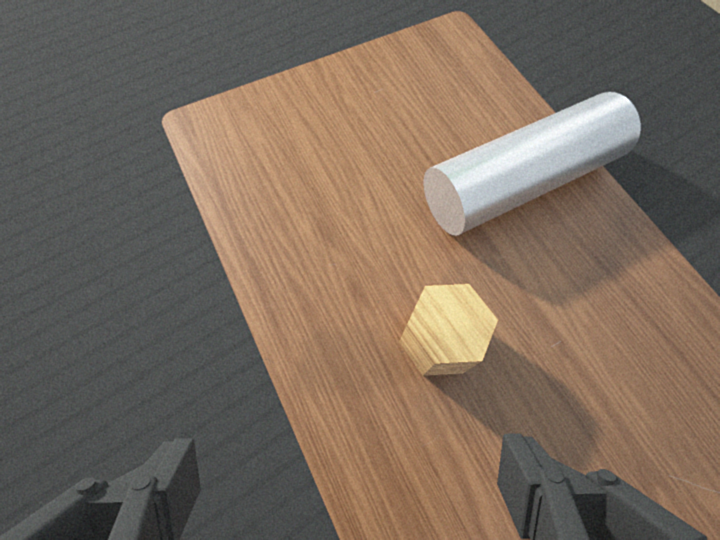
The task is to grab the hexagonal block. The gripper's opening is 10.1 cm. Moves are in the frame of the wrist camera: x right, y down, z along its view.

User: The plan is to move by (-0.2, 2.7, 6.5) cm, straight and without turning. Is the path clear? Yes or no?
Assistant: No
